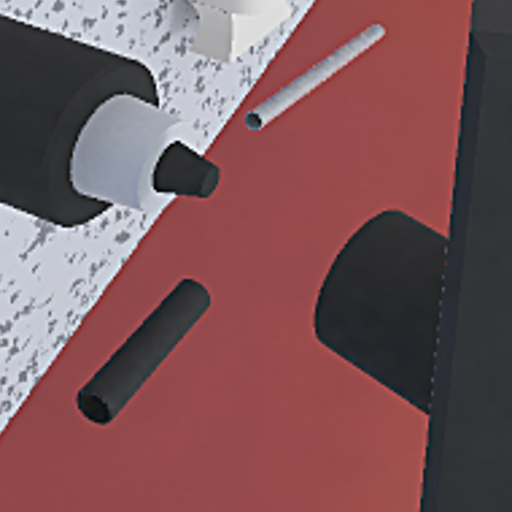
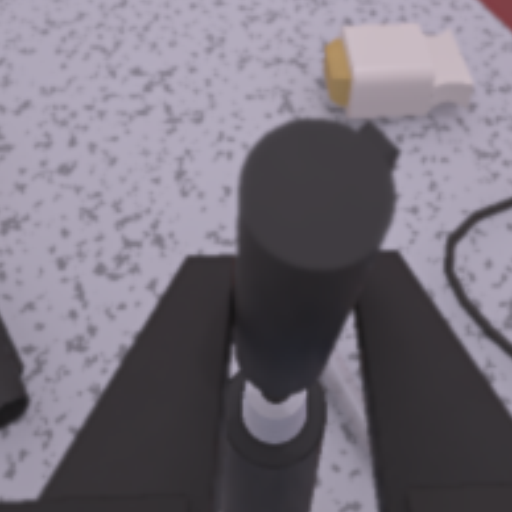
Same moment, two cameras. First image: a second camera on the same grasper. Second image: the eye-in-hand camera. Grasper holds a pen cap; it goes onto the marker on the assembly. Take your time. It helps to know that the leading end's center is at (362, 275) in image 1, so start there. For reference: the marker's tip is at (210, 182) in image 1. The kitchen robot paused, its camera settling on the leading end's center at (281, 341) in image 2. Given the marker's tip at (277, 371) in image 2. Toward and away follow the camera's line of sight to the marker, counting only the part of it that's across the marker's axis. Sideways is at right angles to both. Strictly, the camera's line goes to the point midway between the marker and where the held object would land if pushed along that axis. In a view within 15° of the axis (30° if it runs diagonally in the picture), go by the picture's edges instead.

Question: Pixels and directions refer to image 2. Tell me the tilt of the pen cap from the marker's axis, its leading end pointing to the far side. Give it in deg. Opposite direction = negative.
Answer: 14

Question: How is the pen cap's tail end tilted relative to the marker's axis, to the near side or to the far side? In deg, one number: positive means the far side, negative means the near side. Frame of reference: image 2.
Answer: -14

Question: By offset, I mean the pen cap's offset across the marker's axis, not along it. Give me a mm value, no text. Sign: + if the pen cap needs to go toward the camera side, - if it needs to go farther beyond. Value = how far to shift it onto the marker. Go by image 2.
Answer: -5.7

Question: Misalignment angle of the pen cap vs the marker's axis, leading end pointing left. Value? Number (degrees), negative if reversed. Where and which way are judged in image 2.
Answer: 2
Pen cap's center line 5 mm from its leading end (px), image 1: (401, 299)
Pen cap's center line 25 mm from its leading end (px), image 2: (294, 289)
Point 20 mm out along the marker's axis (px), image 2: (282, 309)
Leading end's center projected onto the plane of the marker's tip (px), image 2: (276, 407)
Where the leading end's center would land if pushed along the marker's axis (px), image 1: (179, 206)
